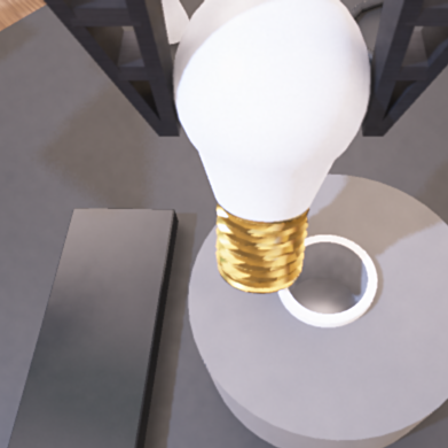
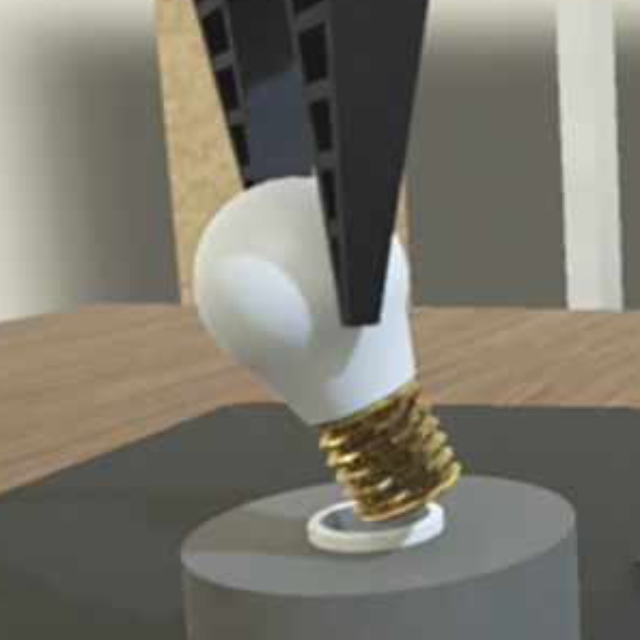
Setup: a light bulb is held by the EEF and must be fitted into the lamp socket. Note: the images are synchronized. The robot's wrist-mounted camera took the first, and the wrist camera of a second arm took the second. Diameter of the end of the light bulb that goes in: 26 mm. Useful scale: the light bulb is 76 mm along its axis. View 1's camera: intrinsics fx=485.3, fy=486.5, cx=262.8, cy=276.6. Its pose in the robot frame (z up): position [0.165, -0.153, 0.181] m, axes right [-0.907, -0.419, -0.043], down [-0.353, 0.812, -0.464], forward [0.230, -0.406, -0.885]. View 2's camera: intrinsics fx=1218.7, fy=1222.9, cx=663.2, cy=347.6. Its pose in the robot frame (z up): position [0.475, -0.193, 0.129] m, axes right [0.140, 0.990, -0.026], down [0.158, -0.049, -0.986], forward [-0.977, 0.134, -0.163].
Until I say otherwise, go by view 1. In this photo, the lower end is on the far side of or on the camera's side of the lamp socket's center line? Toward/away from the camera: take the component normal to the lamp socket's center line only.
camera's side
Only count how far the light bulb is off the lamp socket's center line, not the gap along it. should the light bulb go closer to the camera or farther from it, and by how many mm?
farther from the camera, 2 mm
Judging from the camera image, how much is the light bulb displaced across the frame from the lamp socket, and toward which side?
21 mm toward the left
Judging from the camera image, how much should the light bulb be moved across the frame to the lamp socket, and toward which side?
21 mm toward the right
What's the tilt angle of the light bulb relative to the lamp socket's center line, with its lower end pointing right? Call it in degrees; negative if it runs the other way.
-5
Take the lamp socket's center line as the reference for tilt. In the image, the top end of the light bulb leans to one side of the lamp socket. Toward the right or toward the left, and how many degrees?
Toward the right, 5°
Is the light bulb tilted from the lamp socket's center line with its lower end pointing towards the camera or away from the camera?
towards
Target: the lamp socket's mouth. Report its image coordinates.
(326, 276)
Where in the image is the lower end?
(258, 267)
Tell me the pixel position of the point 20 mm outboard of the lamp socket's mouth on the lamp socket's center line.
(331, 243)
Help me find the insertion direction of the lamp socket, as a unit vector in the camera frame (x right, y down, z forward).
[0.04, 0.46, 0.88]
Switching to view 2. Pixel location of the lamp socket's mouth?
(375, 515)
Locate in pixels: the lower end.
(411, 496)
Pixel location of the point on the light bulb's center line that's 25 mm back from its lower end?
(362, 400)
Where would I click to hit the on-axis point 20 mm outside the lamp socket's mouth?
(370, 435)
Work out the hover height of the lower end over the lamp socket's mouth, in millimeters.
10
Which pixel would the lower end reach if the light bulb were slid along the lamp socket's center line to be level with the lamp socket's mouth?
(413, 536)
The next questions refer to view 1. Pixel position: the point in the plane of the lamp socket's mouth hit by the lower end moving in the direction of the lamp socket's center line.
(260, 281)
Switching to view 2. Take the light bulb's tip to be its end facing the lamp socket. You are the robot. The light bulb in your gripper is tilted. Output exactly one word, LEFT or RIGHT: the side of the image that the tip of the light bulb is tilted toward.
RIGHT
